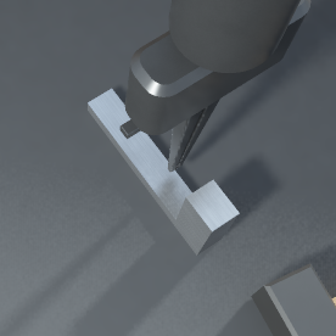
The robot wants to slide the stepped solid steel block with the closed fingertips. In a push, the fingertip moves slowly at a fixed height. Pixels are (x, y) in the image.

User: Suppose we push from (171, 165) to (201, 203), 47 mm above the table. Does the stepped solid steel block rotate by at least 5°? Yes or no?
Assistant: No
